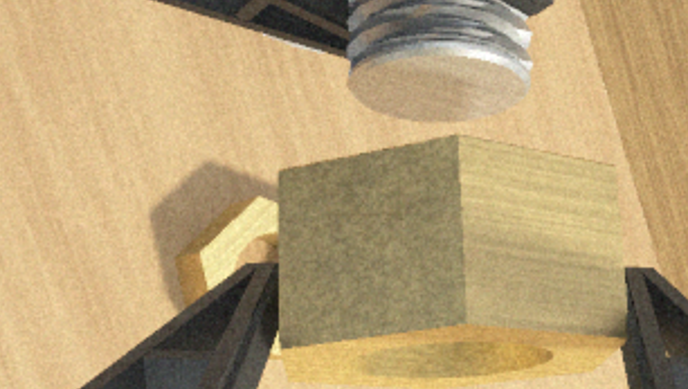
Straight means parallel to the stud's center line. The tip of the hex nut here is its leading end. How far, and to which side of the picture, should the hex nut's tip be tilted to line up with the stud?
1.9° to the right

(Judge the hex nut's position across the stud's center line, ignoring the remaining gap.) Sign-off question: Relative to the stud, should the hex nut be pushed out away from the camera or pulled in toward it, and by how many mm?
Out away from the camera, 2.2 mm
